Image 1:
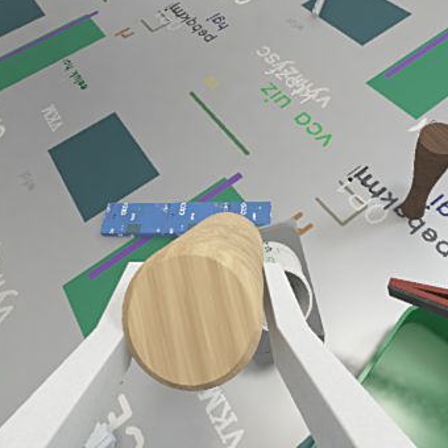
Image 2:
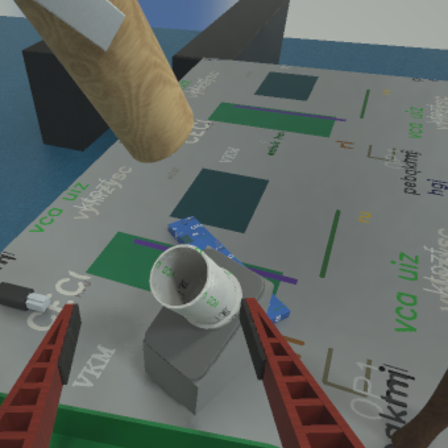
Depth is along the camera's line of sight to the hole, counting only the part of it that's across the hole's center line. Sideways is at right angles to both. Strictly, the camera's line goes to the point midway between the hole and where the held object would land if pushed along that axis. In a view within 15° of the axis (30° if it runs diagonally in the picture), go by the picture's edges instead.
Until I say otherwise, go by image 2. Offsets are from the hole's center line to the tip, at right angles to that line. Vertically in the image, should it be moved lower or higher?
Lower
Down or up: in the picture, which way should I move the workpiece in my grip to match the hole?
down
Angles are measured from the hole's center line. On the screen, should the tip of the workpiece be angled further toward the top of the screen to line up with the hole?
Yes
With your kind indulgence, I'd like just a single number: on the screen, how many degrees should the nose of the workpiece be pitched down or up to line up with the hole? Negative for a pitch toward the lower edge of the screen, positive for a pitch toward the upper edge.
+5°
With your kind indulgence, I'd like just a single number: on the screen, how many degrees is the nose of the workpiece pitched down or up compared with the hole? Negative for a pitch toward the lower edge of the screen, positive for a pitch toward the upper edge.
-5°
